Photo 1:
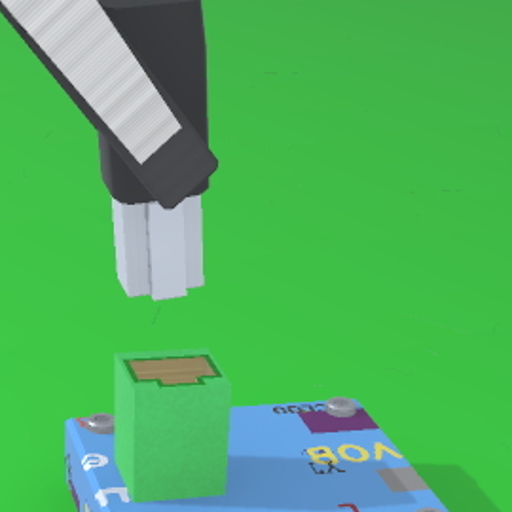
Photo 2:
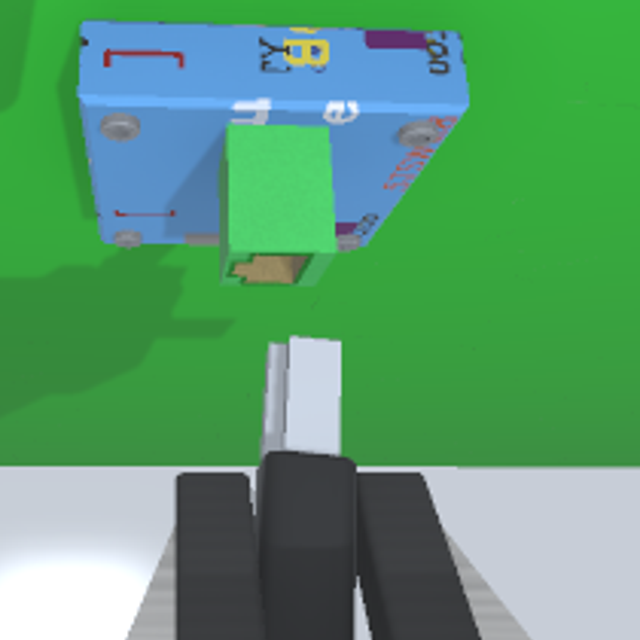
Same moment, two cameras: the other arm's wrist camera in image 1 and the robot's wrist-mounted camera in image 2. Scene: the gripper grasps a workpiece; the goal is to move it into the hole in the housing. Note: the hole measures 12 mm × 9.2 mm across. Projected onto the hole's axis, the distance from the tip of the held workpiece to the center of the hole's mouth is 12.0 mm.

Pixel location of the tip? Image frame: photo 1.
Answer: [160, 283]
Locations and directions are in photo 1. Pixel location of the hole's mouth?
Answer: [172, 368]
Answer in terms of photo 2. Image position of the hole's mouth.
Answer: [274, 269]
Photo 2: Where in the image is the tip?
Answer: [309, 351]
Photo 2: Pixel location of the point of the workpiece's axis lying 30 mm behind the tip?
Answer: [299, 590]
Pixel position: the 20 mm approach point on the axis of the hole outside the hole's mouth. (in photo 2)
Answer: [280, 412]
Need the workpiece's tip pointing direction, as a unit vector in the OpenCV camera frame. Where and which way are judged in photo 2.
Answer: [0.10, -0.90, 0.42]
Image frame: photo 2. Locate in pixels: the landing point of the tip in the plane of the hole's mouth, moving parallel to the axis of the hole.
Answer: [304, 267]
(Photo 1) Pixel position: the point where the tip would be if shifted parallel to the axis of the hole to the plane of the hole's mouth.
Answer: [158, 358]
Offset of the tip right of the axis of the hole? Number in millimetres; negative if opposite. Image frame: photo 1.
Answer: -2.1
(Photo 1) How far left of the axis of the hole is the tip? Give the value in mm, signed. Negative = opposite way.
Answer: 2.1
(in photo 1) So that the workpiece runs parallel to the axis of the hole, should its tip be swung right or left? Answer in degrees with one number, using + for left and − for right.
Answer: 3.8
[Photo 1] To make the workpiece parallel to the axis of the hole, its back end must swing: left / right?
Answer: Right
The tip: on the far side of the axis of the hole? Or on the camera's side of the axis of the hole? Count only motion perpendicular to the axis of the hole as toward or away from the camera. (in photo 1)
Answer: Far side
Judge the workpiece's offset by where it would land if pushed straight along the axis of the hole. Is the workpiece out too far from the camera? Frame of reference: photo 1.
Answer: Yes
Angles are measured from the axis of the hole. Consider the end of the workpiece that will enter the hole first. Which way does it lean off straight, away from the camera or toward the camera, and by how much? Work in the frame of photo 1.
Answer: Away from the camera, 7.1°
